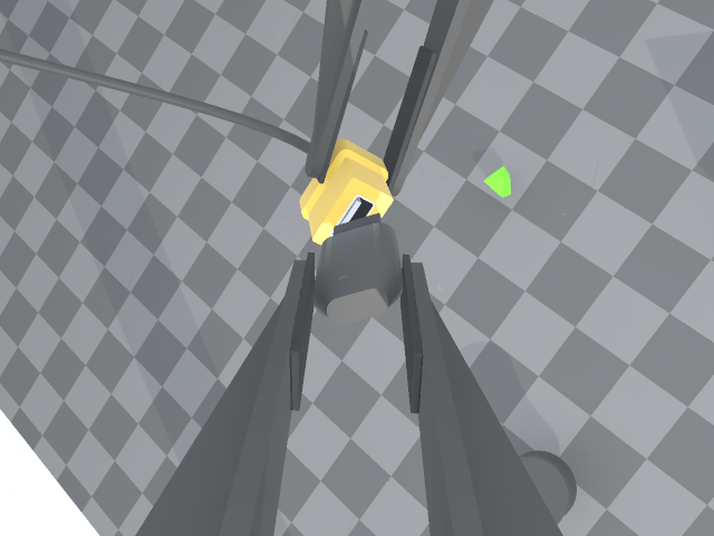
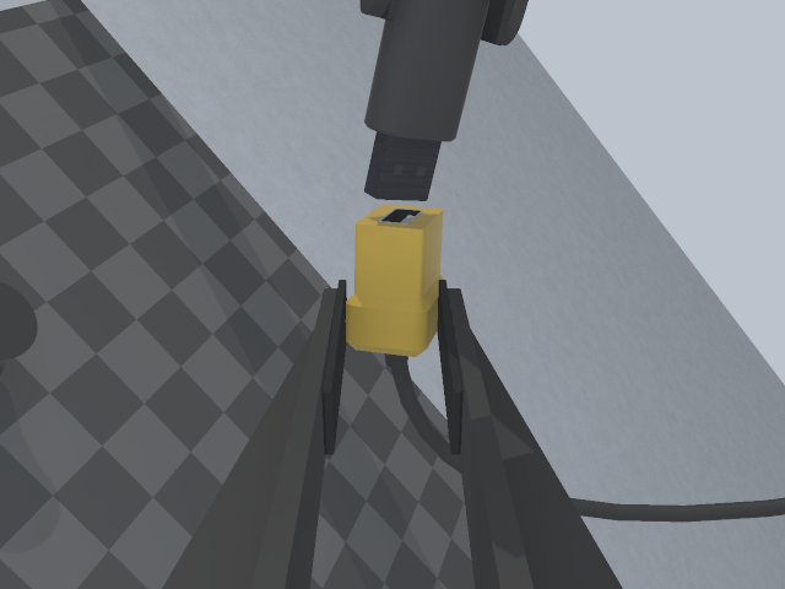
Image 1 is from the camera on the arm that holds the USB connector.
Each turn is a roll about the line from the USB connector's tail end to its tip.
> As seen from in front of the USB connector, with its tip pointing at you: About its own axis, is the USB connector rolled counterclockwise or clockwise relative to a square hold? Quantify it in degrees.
clockwise, 19°
